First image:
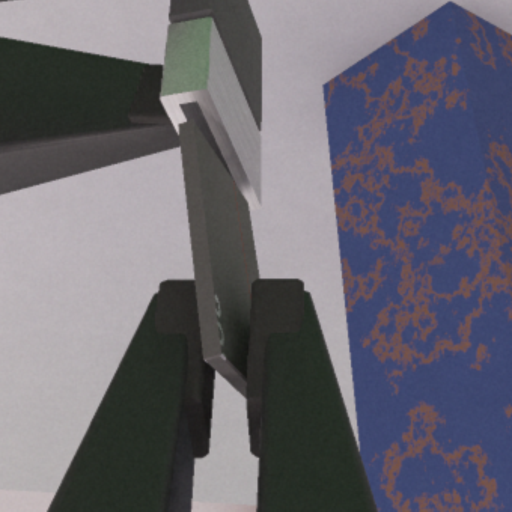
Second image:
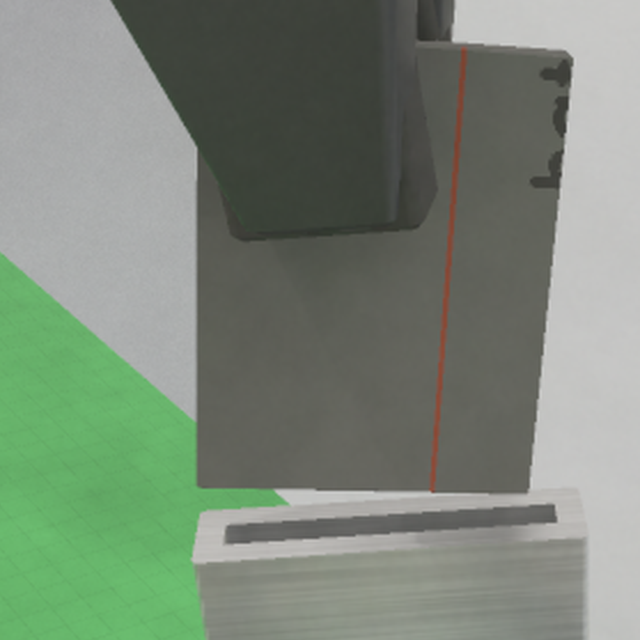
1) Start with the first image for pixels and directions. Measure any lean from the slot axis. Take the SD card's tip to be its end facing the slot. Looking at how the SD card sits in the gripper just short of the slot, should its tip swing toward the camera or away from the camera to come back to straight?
Its tip should swing 4° away from the camera.
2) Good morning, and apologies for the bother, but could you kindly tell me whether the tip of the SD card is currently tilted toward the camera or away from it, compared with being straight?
Toward
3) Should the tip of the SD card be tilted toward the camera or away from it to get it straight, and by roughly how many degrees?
Away from the camera, 4°
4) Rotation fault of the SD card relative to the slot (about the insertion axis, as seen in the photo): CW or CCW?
CCW
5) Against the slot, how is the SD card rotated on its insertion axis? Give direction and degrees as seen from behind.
Anticlockwise 3°
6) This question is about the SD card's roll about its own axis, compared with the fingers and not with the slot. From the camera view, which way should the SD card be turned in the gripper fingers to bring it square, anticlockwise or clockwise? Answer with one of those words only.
clockwise
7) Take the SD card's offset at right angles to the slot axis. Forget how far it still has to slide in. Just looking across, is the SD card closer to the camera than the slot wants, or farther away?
closer
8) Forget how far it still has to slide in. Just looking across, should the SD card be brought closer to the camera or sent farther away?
farther away
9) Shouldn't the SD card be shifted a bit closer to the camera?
No
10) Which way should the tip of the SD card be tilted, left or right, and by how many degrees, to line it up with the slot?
Right, 9 degrees
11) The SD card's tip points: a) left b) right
a
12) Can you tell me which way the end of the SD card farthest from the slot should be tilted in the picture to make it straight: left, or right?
Left
